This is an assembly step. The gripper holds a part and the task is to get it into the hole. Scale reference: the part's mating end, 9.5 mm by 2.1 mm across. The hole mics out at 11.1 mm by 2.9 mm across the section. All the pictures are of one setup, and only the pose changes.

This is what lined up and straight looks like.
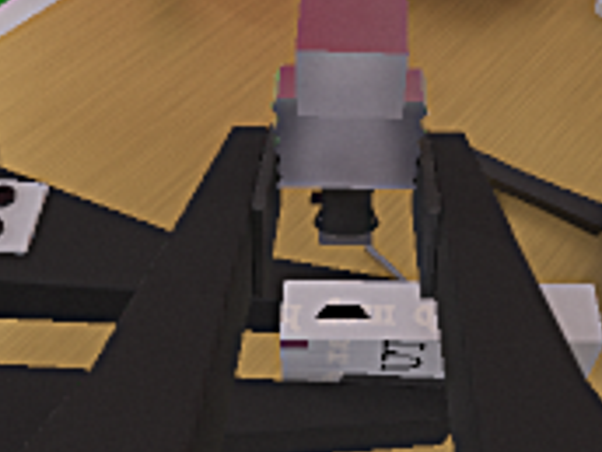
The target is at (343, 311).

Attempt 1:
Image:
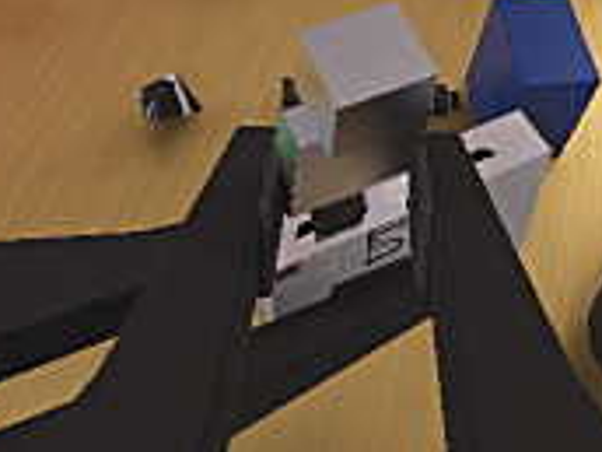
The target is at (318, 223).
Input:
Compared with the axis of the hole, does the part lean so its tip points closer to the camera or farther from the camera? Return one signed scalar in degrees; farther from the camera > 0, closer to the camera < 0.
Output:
8
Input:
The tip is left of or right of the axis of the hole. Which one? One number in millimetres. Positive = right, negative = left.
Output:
3
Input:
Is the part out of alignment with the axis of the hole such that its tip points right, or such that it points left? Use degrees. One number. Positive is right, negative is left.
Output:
-4
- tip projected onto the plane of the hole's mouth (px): (335, 257)

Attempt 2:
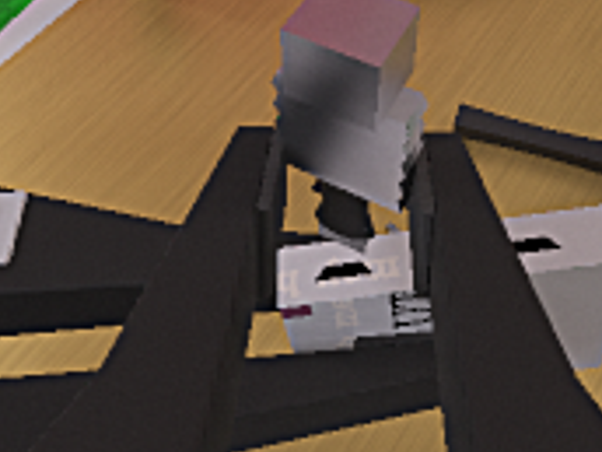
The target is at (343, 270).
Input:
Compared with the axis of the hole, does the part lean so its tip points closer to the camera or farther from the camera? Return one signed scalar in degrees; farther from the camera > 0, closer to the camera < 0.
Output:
2
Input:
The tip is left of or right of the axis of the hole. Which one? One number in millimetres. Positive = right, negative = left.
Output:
1
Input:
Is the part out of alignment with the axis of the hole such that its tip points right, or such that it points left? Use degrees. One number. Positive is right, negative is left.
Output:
-7
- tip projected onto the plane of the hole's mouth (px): (350, 272)

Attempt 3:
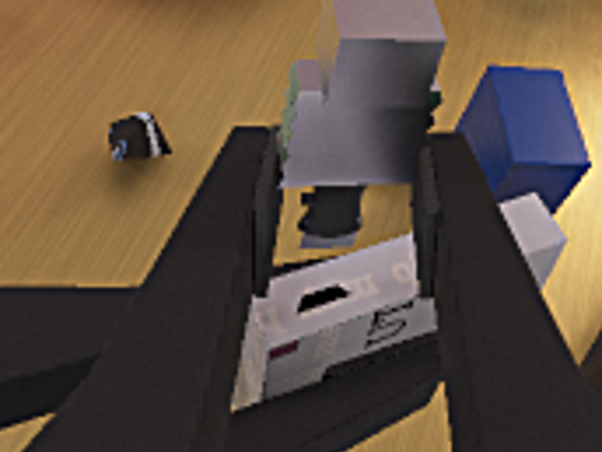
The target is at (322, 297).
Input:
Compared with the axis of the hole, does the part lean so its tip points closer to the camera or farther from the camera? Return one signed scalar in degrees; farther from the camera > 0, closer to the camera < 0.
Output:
0
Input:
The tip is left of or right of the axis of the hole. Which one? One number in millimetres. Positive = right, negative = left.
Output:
-2
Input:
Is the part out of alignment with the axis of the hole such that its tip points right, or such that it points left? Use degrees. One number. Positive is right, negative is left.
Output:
-1
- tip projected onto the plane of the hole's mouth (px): (318, 273)

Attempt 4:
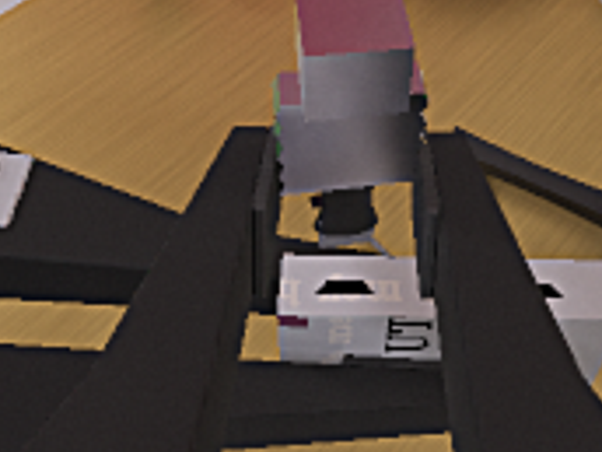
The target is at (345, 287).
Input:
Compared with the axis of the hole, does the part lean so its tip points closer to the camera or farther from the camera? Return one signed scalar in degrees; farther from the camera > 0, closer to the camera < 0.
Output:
1
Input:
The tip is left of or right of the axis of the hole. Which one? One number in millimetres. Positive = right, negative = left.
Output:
0
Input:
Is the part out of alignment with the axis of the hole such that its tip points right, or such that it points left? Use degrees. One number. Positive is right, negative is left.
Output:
0
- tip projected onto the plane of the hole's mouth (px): (343, 278)

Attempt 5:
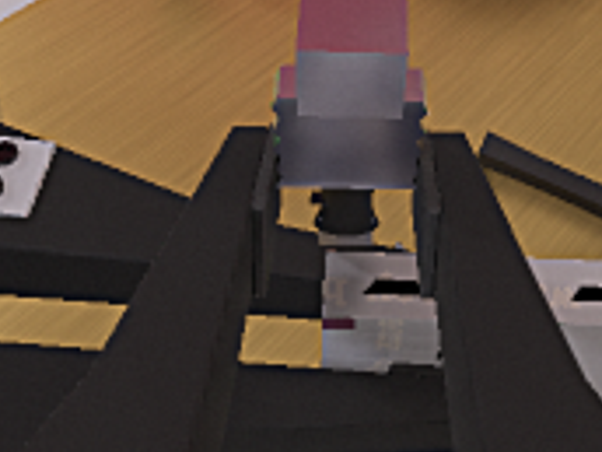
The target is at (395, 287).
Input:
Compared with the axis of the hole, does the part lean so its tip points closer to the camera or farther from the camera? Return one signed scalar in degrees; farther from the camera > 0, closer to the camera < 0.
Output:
2
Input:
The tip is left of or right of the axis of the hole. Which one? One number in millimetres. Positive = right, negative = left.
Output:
-9
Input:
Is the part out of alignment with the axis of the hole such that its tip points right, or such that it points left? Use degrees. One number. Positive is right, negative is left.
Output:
0
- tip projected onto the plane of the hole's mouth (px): (345, 240)

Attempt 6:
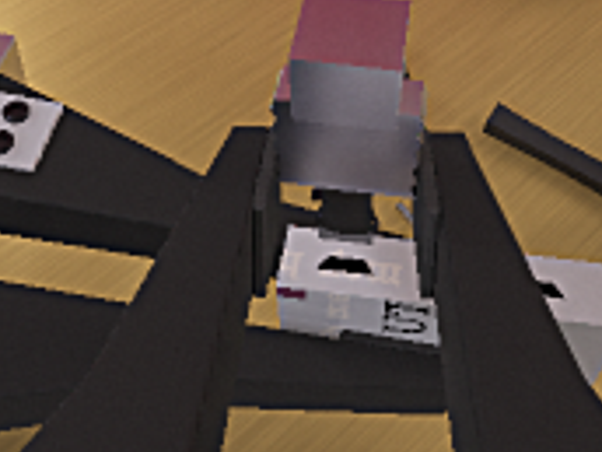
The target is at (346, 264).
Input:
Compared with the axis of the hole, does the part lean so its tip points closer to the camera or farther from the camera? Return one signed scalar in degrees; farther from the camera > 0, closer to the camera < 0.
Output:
0
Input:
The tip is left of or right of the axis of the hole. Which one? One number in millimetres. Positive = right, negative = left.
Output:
0
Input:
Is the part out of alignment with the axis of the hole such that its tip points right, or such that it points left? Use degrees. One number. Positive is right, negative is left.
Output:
0
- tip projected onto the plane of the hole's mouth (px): (345, 264)

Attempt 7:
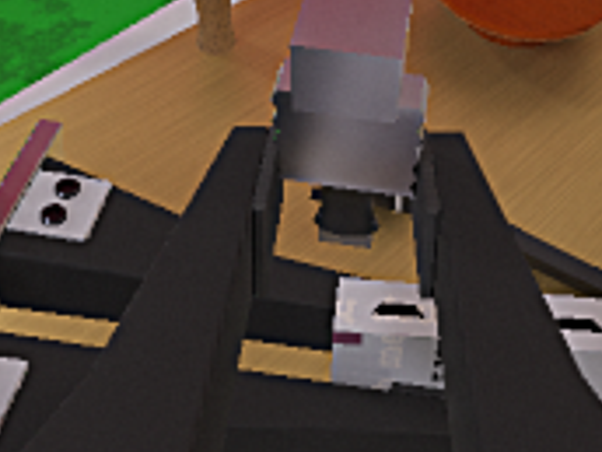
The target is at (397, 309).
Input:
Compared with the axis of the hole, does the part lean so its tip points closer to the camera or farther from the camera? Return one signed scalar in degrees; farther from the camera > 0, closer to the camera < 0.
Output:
10
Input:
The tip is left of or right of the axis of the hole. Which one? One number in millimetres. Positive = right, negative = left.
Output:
-11
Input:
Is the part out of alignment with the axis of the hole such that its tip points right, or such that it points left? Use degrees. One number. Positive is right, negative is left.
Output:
0
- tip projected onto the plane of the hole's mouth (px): (340, 322)
